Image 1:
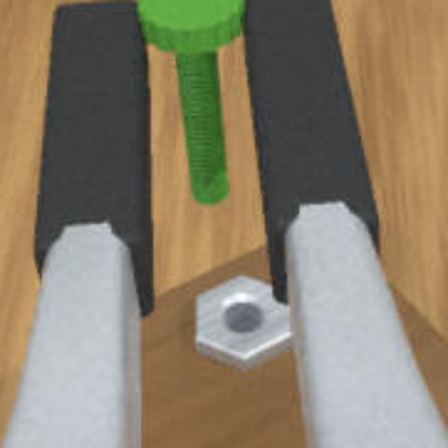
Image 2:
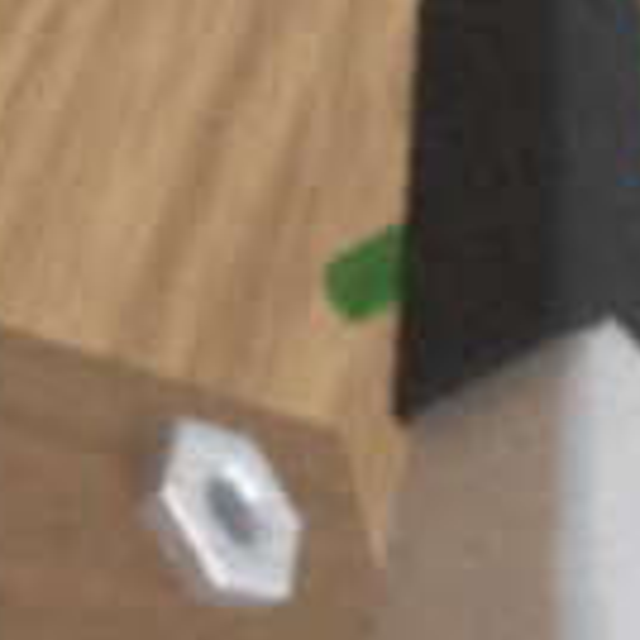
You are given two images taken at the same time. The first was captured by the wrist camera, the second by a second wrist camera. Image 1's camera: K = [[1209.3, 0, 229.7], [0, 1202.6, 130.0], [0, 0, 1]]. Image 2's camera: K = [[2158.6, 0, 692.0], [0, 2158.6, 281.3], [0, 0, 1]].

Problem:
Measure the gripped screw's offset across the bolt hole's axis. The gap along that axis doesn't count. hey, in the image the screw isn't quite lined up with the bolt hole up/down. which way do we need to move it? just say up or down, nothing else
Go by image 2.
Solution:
down
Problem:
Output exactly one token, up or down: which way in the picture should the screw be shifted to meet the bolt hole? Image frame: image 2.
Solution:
down
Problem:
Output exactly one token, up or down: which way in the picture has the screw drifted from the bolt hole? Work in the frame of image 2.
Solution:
up
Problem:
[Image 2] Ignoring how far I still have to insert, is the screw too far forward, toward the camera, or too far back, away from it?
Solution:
It's too far back.
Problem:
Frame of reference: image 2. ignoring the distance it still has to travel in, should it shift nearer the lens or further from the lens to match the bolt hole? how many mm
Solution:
nearer the lens, 8.2 mm
